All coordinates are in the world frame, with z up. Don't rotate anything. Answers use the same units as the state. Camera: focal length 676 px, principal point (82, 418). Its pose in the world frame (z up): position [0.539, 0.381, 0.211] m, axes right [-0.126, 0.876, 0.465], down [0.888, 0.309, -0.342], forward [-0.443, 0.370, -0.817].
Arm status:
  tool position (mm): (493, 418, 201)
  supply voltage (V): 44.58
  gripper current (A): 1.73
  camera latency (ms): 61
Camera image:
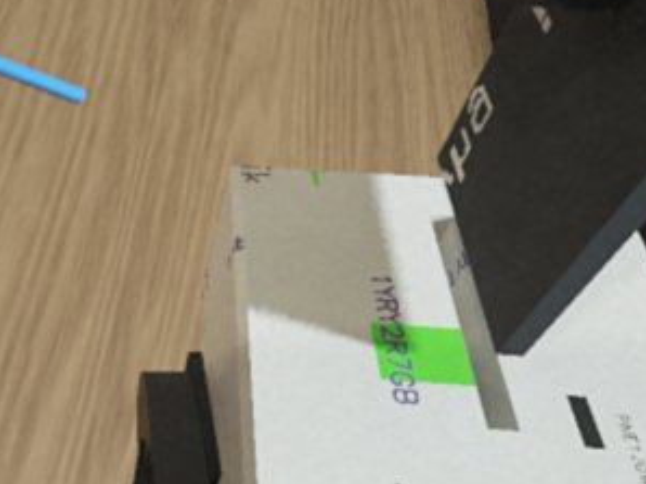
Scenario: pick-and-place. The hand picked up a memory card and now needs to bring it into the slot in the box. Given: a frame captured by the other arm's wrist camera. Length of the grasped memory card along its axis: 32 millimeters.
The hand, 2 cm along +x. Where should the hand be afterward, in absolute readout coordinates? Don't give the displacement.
(513, 418, 201)

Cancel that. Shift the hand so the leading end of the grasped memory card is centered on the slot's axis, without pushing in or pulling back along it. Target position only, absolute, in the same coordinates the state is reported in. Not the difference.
(498, 418, 201)
